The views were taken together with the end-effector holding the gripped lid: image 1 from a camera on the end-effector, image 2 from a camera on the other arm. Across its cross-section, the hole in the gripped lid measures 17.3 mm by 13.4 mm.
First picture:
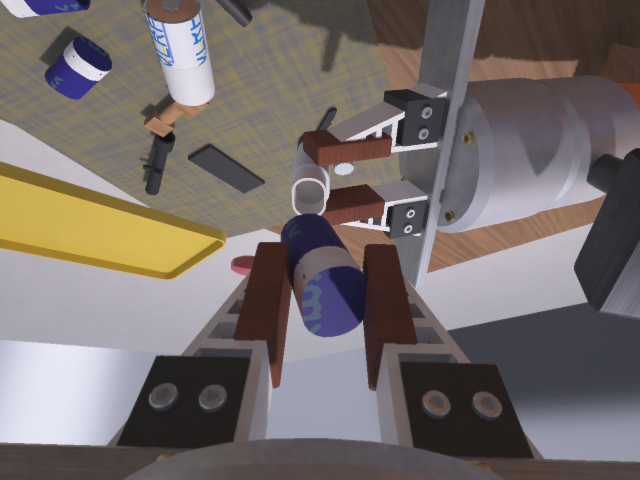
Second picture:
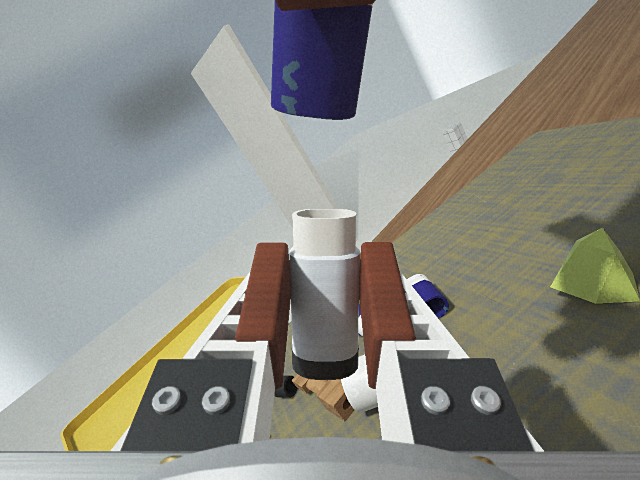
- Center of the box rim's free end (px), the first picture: [309, 198]
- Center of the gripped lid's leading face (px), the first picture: [306, 243]
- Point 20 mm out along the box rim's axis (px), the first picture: [305, 227]
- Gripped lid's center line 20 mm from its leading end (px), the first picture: [323, 276]
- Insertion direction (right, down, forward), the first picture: [0.03, -0.56, 0.83]
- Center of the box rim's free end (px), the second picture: [324, 213]
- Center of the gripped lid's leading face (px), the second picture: [313, 109]
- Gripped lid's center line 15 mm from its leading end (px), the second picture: [320, 38]
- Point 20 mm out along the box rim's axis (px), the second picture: [323, 132]
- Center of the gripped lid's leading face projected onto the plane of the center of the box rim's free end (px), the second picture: [314, 213]
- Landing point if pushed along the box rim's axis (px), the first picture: [310, 204]
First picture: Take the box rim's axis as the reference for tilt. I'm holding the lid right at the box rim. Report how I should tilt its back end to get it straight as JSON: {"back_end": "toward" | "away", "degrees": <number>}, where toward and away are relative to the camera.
{"back_end": "away", "degrees": 9}
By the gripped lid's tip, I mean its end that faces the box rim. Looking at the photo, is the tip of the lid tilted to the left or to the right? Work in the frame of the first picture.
To the left.
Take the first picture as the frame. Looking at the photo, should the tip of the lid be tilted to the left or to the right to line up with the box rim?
To the right.
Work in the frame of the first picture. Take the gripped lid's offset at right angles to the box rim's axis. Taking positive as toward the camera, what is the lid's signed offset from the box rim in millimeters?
-2.4 mm
